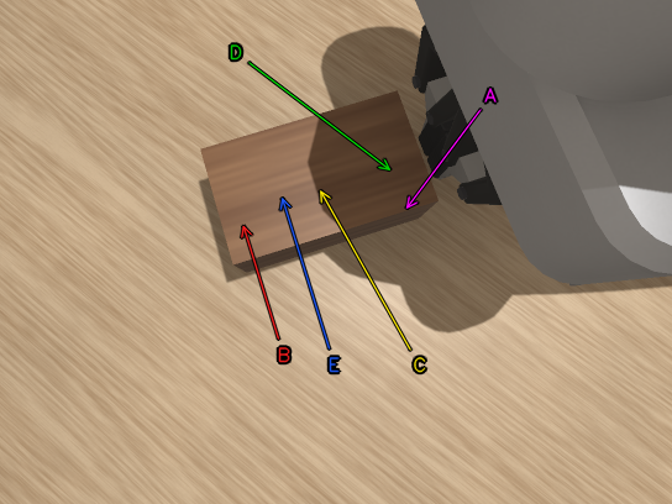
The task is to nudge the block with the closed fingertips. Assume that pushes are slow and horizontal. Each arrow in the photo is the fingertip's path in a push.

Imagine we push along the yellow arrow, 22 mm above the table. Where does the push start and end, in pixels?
From [410, 349] to [320, 191]

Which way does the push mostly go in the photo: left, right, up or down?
up

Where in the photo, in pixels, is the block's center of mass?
[317, 186]

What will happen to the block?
It slides along with almost no turn.
